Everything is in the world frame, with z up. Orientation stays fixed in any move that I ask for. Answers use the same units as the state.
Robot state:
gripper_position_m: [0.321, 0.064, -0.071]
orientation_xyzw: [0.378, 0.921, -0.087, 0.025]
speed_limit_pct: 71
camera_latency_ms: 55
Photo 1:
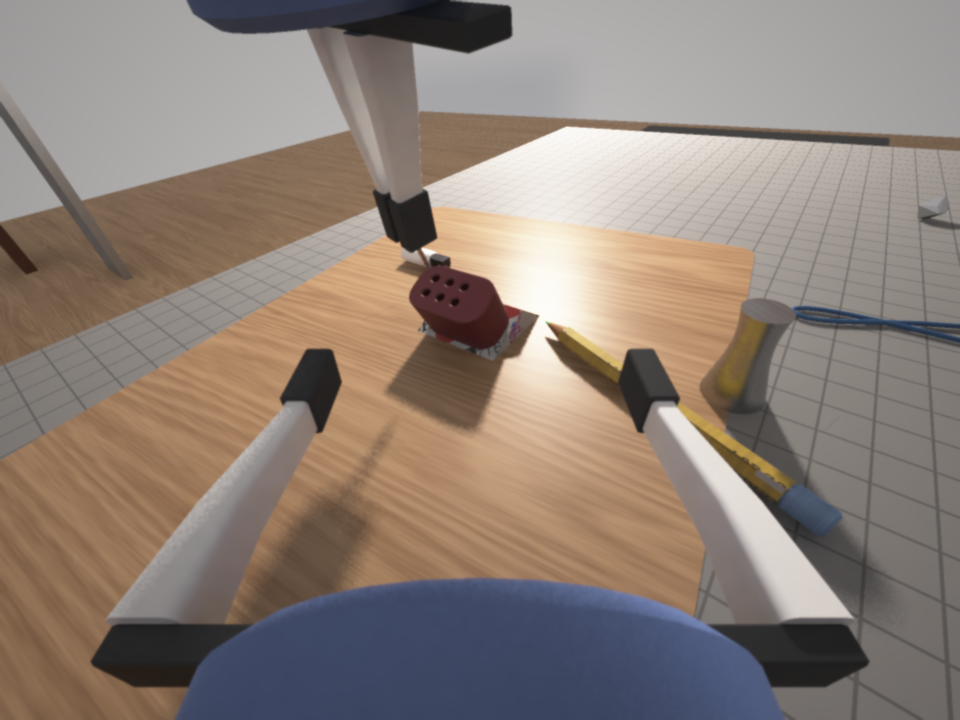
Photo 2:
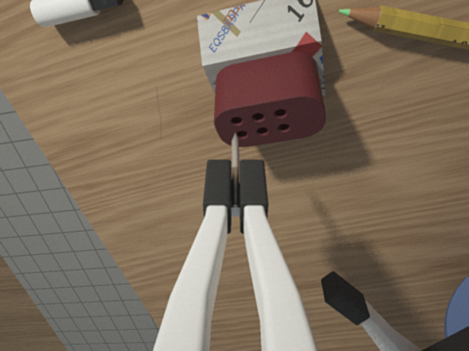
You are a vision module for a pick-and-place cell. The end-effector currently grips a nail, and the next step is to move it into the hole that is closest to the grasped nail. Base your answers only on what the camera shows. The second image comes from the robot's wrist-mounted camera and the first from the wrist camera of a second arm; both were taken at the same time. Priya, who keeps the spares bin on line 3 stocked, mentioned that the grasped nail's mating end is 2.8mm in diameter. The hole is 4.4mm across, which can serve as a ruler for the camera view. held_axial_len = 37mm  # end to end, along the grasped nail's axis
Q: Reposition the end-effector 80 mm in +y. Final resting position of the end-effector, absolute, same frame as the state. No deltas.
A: [0.321, 0.144, -0.071]
